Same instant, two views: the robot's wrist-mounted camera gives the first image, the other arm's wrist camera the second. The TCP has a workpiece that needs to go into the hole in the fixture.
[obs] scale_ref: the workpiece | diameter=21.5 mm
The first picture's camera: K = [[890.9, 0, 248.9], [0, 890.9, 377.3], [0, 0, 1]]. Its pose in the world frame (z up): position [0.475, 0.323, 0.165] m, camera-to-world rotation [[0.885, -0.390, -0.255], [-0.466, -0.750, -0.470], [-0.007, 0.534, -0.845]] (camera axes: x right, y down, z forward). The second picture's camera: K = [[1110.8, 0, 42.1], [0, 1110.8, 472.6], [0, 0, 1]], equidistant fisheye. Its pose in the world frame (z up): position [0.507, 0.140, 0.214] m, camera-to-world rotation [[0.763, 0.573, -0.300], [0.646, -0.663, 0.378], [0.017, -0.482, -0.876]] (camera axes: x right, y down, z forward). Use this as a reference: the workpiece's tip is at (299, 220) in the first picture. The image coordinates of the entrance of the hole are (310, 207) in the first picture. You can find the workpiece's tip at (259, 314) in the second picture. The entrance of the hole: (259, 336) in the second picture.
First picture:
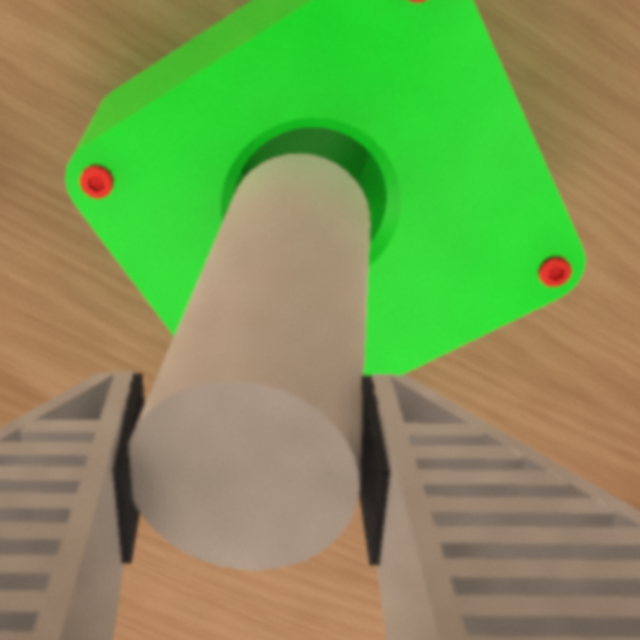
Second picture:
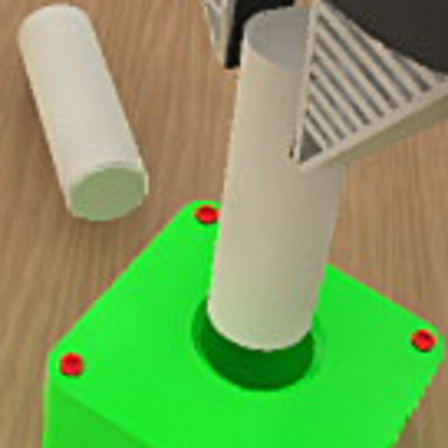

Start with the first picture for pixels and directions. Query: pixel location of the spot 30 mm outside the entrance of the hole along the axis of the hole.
(322, 294)
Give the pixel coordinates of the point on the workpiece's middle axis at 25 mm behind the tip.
(283, 290)
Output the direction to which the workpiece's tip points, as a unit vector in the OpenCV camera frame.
[0.13, -0.51, 0.85]
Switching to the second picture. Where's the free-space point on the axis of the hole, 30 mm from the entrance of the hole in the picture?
(287, 241)
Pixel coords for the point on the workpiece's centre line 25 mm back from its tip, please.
(276, 222)
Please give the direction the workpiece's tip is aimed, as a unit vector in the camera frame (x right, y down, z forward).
[0.01, 0.58, 0.81]
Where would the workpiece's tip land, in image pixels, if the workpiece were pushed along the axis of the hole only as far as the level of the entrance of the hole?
(254, 329)
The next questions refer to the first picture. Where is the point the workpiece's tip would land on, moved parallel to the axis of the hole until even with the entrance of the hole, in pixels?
(298, 208)
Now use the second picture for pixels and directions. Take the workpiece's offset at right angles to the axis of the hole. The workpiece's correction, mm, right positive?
1.3 mm
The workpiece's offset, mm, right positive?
-1.3 mm
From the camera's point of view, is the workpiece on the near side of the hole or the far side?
The far side.
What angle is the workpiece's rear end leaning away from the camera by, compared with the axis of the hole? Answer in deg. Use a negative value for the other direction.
6
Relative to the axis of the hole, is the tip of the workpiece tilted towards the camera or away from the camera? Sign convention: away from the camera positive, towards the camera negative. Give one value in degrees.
-6
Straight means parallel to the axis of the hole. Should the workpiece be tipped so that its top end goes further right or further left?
right
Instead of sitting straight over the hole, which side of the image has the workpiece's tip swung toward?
Right
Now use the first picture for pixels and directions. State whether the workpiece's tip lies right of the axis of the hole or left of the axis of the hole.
left
